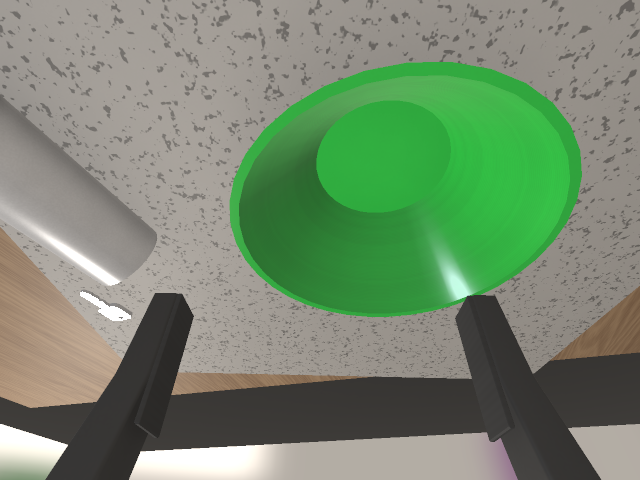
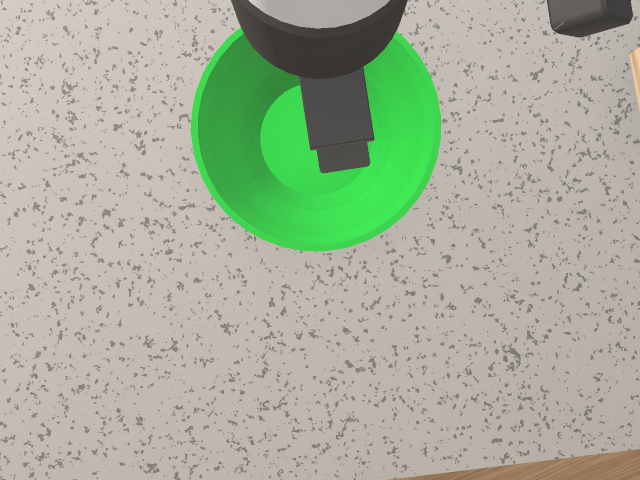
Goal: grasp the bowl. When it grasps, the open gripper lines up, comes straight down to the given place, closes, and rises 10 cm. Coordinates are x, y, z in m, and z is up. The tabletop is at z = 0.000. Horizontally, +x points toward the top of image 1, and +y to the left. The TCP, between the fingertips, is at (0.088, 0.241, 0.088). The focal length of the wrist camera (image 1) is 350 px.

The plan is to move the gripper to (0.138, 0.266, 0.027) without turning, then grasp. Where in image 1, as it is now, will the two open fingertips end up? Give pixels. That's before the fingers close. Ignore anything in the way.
(121, 61) and (381, 61)

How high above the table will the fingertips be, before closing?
0.027 m

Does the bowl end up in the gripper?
No

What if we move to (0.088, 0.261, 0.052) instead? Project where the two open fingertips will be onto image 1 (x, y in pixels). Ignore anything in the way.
(162, 224) and (384, 225)

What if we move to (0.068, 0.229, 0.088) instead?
(238, 335) and (478, 337)

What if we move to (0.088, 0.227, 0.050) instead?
(250, 221) and (471, 222)

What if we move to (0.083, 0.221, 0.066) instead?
(264, 262) and (498, 263)

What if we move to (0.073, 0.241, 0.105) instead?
(187, 376) and (460, 378)

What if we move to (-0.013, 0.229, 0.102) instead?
(262, 439) and (433, 441)

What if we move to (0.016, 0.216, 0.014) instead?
(296, 264) and (436, 265)
